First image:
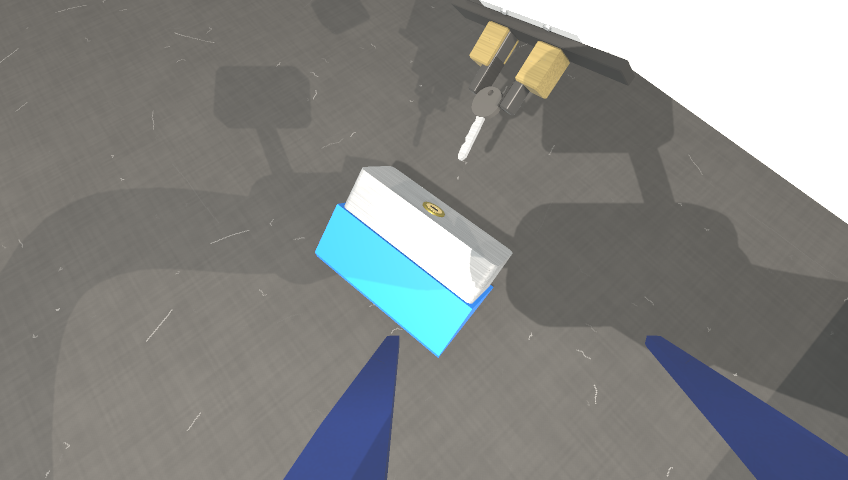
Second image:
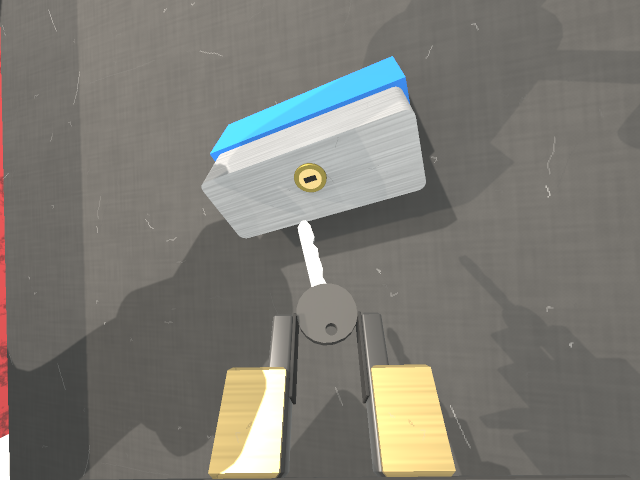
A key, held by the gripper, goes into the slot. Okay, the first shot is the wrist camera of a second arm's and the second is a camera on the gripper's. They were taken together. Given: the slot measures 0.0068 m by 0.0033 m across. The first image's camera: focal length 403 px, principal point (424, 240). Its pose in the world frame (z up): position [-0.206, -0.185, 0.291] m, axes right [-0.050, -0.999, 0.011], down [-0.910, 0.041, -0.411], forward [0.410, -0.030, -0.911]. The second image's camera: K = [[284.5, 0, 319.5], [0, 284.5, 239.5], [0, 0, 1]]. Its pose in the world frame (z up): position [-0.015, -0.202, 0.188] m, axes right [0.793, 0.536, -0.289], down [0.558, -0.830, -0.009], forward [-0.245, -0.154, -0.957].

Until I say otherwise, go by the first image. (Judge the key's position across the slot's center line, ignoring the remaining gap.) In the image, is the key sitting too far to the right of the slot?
No

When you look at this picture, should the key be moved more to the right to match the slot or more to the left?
right

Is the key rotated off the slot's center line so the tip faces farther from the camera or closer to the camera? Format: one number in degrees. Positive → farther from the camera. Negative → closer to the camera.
-19

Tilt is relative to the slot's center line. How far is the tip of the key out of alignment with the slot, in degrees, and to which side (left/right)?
4 degrees, right

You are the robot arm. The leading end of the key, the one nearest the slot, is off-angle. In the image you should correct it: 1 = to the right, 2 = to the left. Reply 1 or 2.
2

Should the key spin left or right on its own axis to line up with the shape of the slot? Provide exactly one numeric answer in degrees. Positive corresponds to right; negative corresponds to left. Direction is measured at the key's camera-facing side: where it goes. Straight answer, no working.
20

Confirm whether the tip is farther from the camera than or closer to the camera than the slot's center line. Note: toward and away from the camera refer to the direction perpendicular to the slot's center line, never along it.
Closer
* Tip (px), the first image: (459, 159)
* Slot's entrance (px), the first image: (434, 208)
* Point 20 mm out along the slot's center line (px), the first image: (448, 183)
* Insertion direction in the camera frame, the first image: [-0.47, 0.79, 0.39]
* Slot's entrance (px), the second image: (310, 179)
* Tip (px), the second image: (303, 222)
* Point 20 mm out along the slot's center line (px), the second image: (307, 202)
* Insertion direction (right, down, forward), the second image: [0.03, -0.70, 0.71]
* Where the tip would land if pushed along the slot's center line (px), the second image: (309, 173)
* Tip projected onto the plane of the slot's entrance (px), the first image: (431, 208)

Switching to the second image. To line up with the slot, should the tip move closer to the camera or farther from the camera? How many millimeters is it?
3 mm farther

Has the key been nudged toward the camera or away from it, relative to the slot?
Toward it
